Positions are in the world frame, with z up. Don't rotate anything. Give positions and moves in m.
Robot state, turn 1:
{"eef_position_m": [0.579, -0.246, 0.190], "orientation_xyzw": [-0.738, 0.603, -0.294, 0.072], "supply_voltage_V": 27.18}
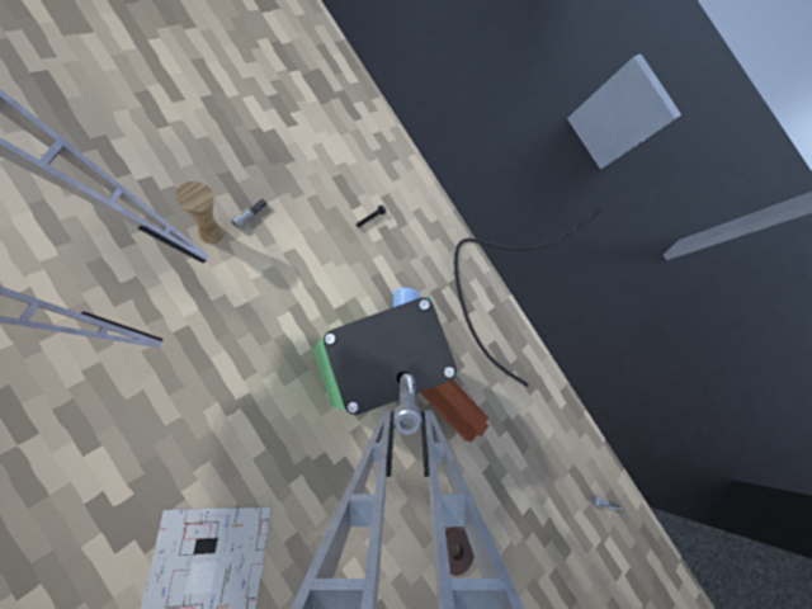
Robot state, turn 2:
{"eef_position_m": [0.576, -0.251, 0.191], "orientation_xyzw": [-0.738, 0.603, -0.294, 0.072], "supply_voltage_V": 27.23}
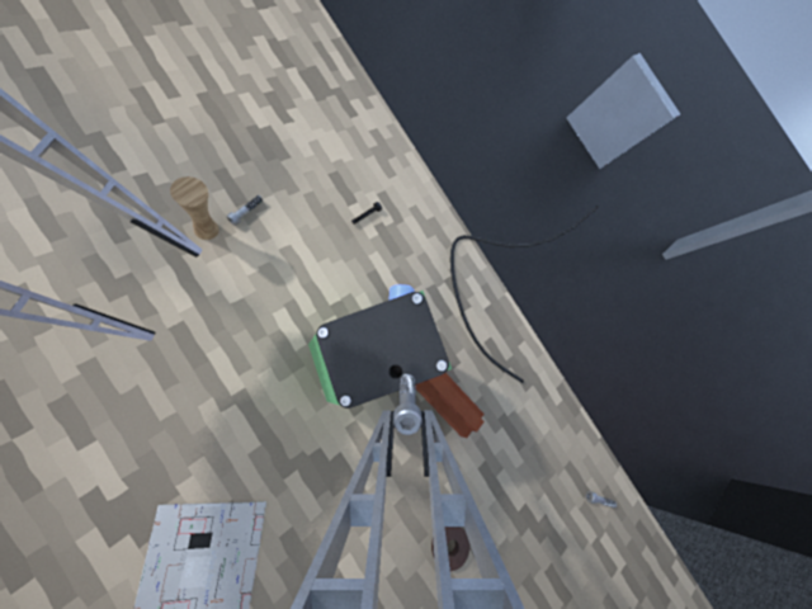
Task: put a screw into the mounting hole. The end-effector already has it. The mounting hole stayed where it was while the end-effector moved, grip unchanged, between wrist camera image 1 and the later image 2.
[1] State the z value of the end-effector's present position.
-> 0.191 m
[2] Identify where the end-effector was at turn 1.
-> [0.579, -0.246, 0.190]
